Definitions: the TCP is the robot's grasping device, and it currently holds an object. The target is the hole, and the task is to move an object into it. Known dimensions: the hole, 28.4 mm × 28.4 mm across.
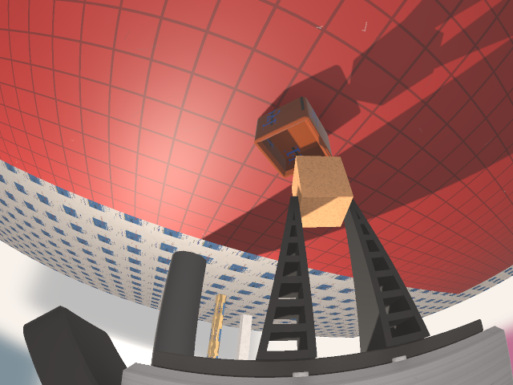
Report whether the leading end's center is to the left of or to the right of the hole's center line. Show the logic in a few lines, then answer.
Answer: Leading end at (315, 172), hole at (294, 150)
Gap along the axis ≈ 16.7 mm
Pushed straight in, it lands at (312, 153)
Its miss has a component of 17.9 px to the right
Scale that way ≈ 1.68 px/mm
Offset = 17.9 / 1.68 = 10.7 mm
Answer: Right
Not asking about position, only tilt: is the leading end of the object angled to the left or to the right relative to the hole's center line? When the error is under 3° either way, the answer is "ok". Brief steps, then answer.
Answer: Leading end at (315, 172)
20 mm back along its center line: (320, 200)
If it were straight, that would be at (318, 201)
The difference has a component of 2.8 px to the right
At about 2.0 px/mm, that's 2.8 / 2.0 = 1.4 mm
Its tail end leans asin(1.4 / 20) = 4° that way, so its leading end points to the left
Answer: Left
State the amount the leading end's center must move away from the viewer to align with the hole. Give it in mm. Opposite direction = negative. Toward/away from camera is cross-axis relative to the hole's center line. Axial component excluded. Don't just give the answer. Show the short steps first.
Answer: Leading end at (315, 172), hole at (294, 150)
Gap along the axis ≈ 16.7 mm
Pushed straight in, it lands at (312, 153)
Its miss has a component of 4.1 px away from the viewer
Scale that way ≈ 1.29 px/mm
Offset = 4.1 / 1.29 = 3.2 mm
Answer: -3.2
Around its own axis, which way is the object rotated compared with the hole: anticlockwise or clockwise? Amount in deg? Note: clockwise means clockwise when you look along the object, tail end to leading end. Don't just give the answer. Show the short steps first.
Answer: Across its leading end, its midline runs from (293, 172) to (335, 173)
Matched to the hole, that would run from (296, 181) to (334, 164)
So it's rolled about 34° clockwise
Answer: Clockwise, 34°
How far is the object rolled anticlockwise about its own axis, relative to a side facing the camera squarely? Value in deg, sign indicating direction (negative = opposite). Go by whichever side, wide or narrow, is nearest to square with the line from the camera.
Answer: -18
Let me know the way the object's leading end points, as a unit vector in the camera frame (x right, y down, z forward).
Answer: [0.02, -0.74, 0.67]
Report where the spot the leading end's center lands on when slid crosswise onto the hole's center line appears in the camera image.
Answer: (295, 170)
